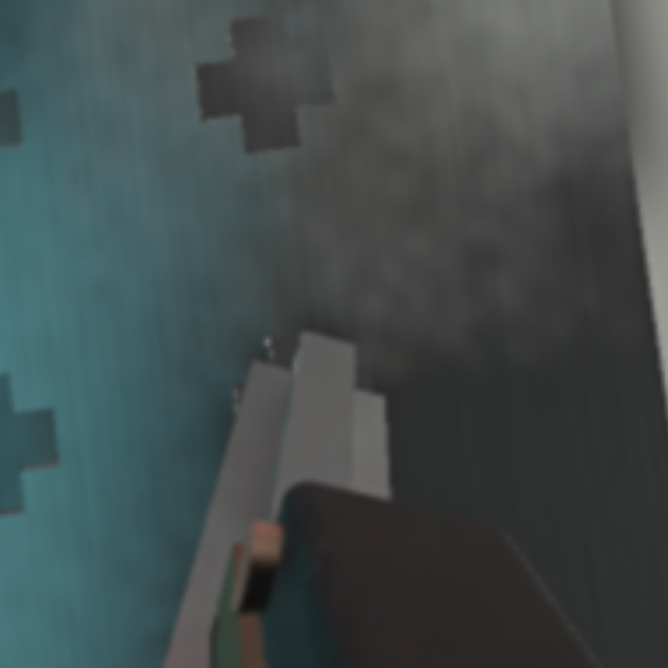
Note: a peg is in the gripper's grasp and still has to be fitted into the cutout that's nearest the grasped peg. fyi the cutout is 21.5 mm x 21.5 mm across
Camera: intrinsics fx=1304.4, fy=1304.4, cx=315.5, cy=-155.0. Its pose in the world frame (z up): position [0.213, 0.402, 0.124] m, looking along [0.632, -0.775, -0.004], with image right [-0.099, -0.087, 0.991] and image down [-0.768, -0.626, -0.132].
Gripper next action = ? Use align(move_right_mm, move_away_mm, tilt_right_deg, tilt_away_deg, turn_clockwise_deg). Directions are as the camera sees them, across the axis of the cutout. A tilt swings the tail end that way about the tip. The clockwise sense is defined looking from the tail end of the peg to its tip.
align(-1.0, 1.8, 1, 2, -22)
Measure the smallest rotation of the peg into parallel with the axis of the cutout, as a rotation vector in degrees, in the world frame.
[1, 1, 3]
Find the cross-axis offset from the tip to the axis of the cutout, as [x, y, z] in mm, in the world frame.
[-1.3, -0.9, -1.3]
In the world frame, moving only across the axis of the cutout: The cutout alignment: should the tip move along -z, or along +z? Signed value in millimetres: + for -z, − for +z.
1.3
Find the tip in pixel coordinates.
(311, 405)
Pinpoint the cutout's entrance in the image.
(305, 404)
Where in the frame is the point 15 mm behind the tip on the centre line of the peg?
(307, 439)
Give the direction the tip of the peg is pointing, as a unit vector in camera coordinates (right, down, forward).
[0.03, 0.11, 0.99]
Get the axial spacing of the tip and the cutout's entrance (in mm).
5.6
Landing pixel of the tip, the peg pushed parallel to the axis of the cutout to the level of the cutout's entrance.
(312, 392)
